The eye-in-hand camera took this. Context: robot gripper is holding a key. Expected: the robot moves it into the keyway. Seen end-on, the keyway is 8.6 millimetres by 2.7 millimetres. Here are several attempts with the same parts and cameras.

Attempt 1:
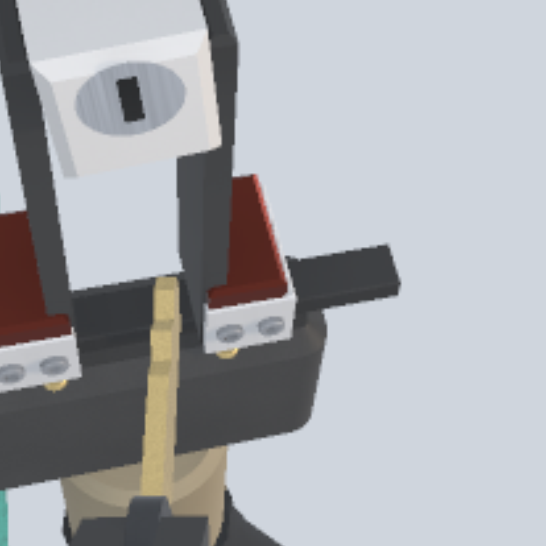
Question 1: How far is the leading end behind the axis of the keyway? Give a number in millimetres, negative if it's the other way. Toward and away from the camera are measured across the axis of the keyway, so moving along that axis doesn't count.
-4

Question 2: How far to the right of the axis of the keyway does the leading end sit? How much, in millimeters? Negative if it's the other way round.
-1

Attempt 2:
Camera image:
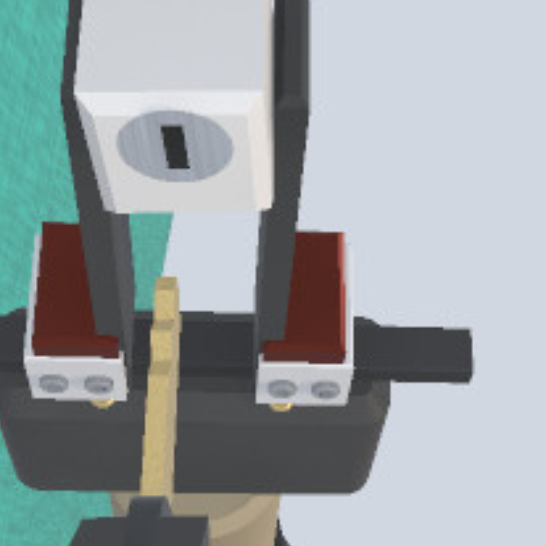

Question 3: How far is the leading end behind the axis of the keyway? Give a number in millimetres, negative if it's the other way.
0

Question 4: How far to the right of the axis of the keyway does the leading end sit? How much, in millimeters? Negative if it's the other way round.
0

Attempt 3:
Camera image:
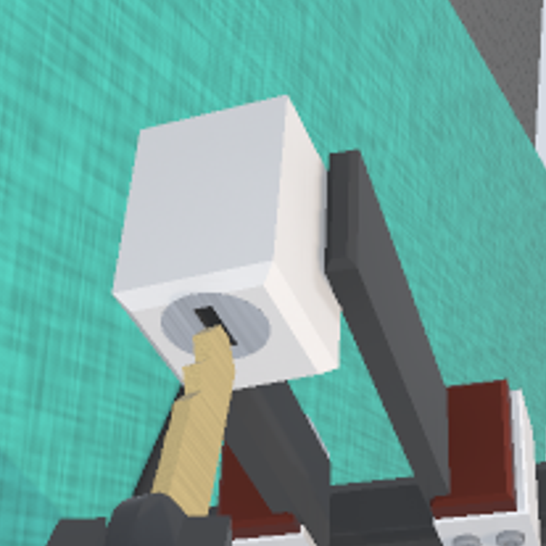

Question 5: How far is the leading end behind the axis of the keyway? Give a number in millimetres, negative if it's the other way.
-8

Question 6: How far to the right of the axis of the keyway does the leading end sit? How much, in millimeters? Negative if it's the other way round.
0

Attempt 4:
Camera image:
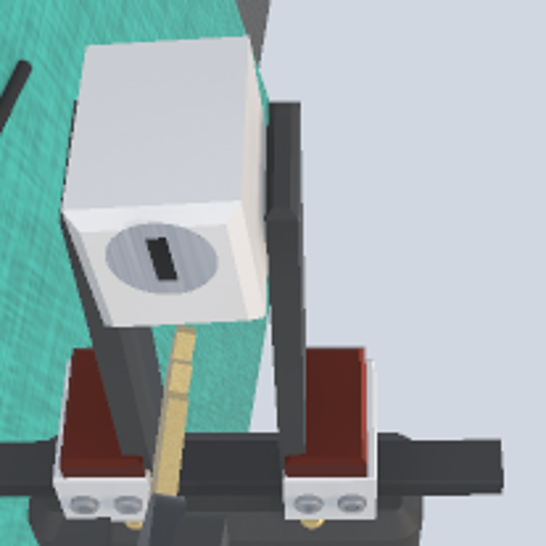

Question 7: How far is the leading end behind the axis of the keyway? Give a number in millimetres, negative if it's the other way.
-1

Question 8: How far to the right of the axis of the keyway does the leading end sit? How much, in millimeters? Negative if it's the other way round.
3

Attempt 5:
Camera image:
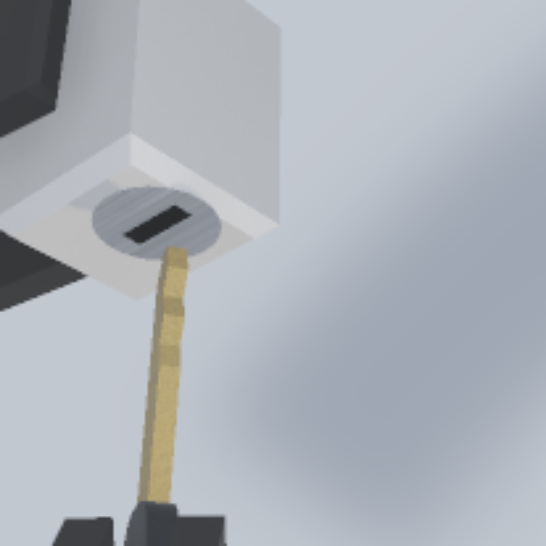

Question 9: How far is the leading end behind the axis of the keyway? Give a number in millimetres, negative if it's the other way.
0

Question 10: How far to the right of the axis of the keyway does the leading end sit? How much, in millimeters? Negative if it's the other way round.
2

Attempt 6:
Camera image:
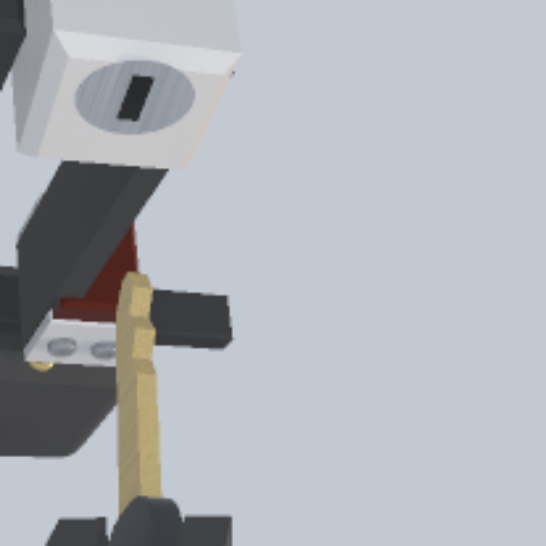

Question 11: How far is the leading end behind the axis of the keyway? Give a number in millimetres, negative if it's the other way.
4

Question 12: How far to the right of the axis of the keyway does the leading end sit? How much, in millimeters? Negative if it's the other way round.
-2

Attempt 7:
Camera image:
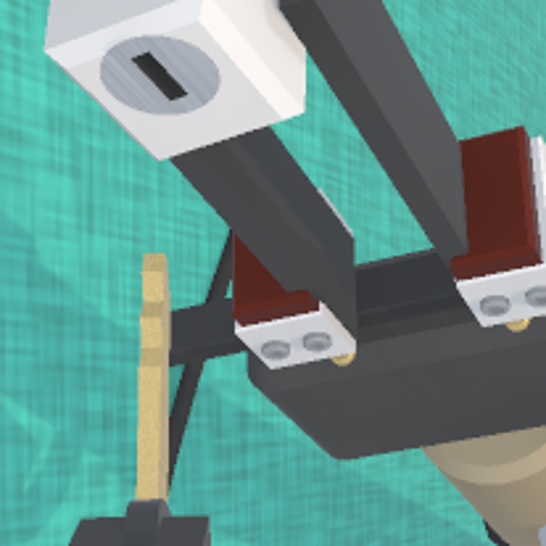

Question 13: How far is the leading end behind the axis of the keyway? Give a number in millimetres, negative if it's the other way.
2

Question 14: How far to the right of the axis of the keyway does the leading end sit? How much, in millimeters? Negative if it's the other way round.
1

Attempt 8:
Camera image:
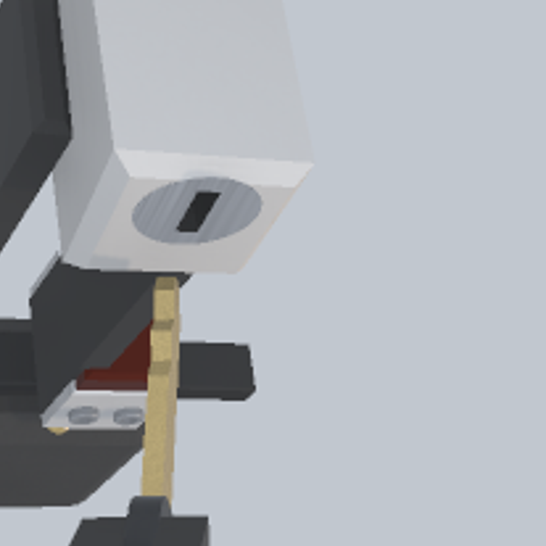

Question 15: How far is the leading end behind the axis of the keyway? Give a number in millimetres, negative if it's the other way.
11

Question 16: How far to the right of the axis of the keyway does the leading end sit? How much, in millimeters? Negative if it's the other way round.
-4
